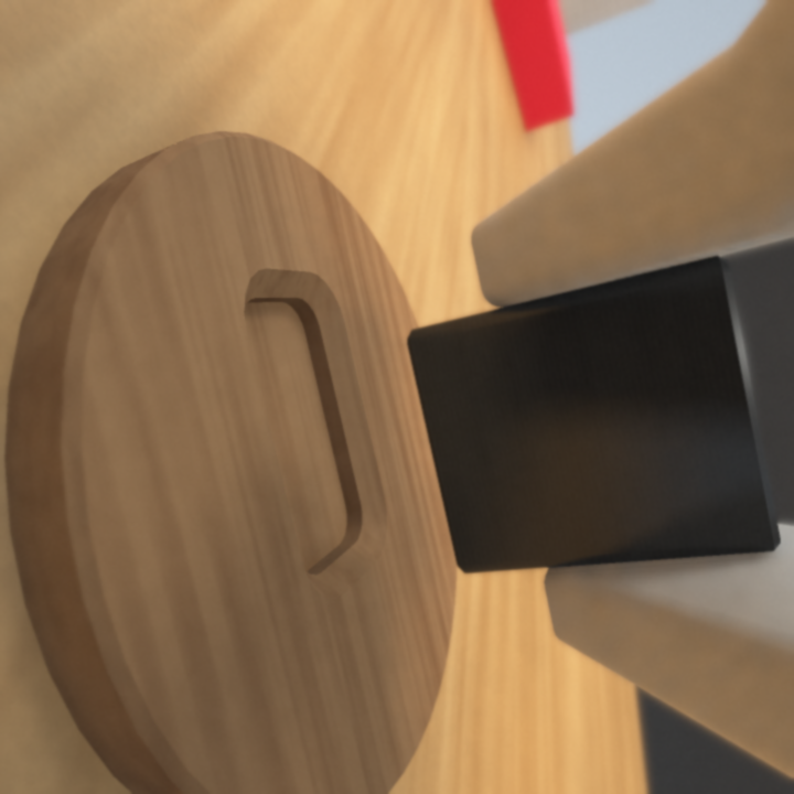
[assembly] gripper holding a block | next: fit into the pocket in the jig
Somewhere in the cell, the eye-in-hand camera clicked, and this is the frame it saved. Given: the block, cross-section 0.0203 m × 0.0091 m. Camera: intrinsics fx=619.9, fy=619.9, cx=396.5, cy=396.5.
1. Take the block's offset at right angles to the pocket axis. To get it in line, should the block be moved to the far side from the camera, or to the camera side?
To the camera side, 2.3 mm.
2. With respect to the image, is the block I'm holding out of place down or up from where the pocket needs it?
down
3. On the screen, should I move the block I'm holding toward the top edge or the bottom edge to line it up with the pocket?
top
